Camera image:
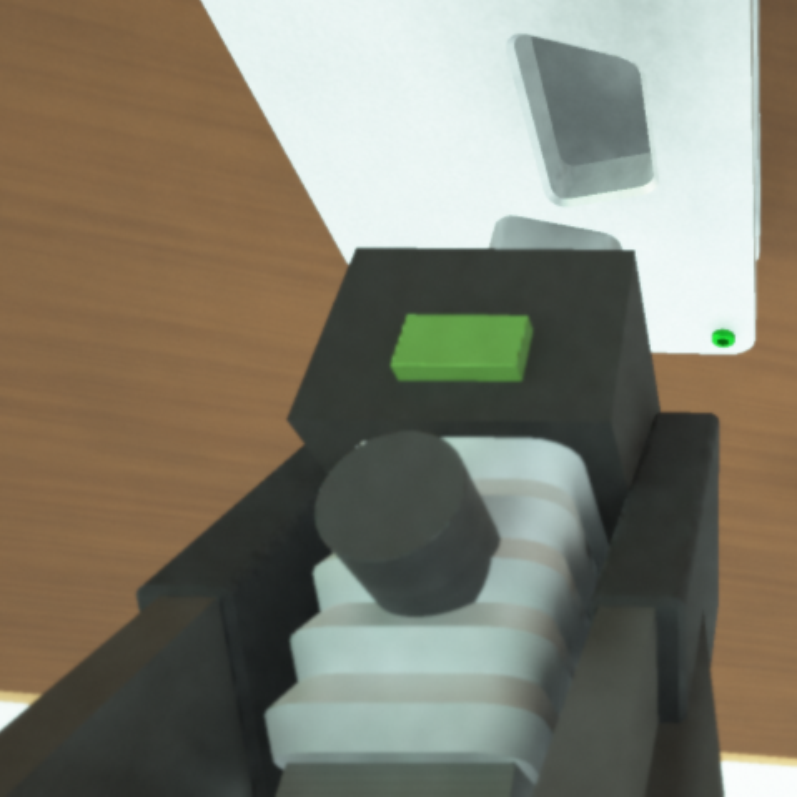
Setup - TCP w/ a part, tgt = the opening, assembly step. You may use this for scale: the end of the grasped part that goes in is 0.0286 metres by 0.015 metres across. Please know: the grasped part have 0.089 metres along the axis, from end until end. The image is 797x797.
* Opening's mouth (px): [589, 129]
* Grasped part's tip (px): [575, 288]
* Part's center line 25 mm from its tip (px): [543, 454]
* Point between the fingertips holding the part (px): [539, 510]
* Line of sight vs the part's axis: 50.9°
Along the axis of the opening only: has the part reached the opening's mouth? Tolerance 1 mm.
No
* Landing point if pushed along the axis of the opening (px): [595, 189]
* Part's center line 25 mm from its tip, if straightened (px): [540, 457]
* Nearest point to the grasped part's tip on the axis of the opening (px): [567, 230]
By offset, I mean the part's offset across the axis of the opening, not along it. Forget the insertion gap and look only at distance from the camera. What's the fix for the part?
Move it toward the camera.
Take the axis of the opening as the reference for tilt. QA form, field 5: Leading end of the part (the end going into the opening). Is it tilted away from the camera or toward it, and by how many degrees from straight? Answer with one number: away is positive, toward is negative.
2.0°
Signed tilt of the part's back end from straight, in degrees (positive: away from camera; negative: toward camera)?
-2.0°
